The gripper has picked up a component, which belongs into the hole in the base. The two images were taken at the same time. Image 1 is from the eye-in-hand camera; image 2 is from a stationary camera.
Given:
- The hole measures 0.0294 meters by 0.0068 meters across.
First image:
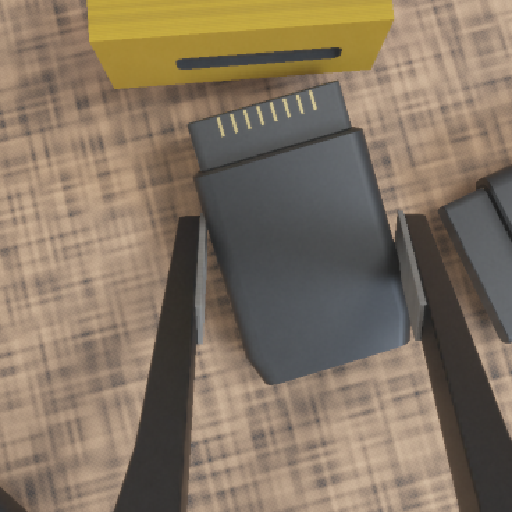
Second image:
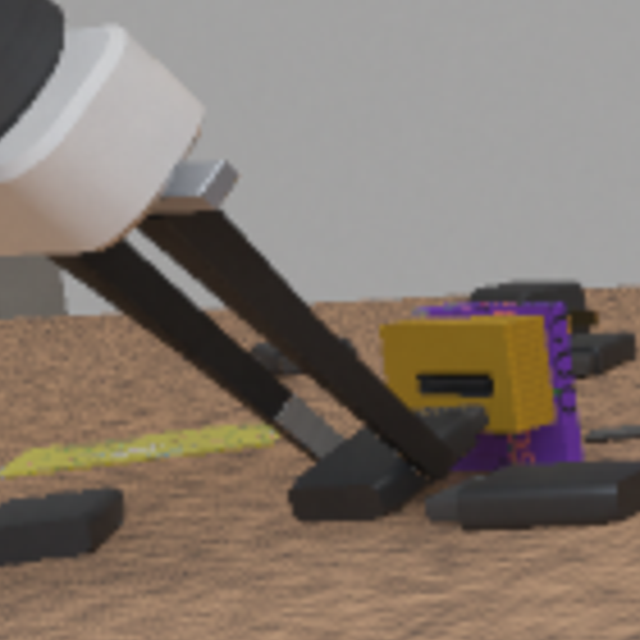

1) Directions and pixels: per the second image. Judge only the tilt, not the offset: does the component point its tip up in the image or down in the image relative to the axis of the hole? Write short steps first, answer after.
Tip at (442, 417)
50 mm back along its center line: (336, 503)
If it were straight, that would be at (295, 455)
The difference has a component of 56.3 px down in the image
At about 4.02 px/mm, that's 56.3 / 4.02 = 14.0 mm
Its back end leans asin(14.0 / 50) = 16° that way, so its tip points up in the image
Final answer: up

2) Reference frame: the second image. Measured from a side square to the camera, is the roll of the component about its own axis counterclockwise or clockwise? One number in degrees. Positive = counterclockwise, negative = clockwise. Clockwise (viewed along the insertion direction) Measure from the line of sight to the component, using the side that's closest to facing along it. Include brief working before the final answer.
Across its tip, its midline runs from (439, 406) to (446, 428)
Square to the camera, that would run from (435, 408) to (450, 427)
So it's rolled about 28° clockwise
Final answer: -28

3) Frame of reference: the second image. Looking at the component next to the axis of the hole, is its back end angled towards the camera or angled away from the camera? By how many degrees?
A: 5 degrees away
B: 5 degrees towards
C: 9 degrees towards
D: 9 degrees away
C
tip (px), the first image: (262, 101)
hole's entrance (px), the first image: (259, 58)
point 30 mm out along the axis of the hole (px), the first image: (273, 226)
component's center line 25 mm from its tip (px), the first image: (299, 230)
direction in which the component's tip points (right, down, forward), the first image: [-0.28, -0.96, -0.10]
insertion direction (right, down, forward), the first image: [-0.09, -0.98, 0.17]
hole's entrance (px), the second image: (454, 384)
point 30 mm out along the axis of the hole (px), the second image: (369, 404)
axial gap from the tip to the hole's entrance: 5.8 mm
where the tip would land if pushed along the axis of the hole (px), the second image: (459, 413)
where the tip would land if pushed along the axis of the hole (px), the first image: (259, 71)
